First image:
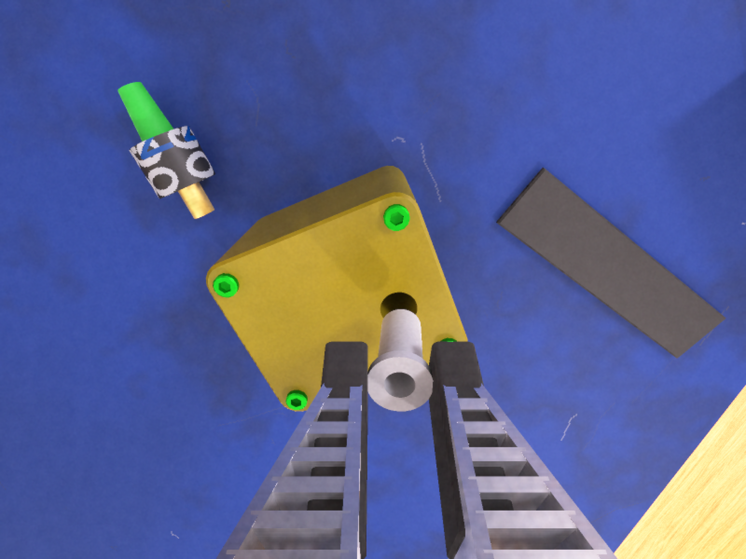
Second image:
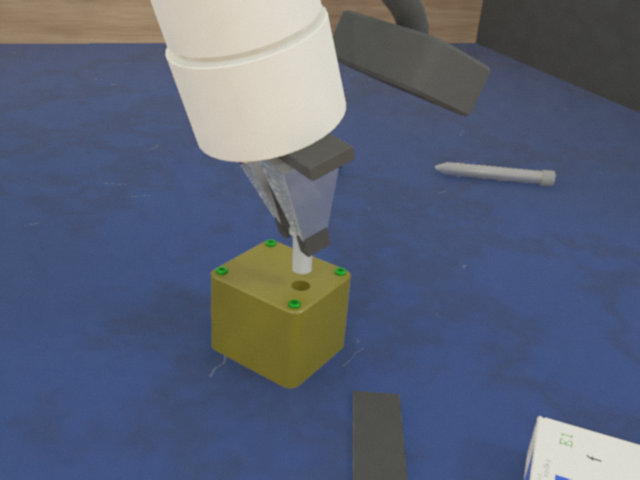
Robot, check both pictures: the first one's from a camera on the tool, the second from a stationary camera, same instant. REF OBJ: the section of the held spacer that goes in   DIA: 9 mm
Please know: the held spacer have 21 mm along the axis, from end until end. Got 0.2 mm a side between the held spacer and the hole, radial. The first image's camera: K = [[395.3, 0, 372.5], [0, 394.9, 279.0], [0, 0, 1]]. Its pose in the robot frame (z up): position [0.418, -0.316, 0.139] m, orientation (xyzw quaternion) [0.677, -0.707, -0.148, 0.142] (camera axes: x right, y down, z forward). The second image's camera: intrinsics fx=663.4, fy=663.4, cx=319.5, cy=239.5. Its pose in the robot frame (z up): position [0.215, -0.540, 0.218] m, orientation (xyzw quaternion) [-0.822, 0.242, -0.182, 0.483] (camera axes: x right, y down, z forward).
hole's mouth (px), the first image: x=398, y=308
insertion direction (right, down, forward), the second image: [-0.07, 0.88, 0.47]
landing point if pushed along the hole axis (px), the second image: x=301, y=285
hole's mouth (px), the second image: x=300, y=285
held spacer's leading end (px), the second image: x=302, y=269
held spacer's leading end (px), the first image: x=401, y=326
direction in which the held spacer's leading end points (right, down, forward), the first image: [0.08, -0.40, 0.91]
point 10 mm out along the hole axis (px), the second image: x=301, y=267
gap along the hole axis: 8.9 mm
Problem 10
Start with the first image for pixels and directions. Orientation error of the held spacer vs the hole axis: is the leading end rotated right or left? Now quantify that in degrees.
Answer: right, 4°
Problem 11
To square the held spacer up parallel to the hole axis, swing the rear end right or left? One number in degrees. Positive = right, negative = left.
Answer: +4
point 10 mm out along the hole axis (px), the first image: x=401, y=329
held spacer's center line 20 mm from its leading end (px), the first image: x=399, y=381
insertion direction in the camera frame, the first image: [0.00, -0.40, 0.92]
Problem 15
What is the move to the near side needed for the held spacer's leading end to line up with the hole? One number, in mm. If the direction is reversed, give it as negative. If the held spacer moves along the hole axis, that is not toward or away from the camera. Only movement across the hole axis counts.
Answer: -0.1
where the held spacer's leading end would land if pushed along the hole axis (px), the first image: x=398, y=308
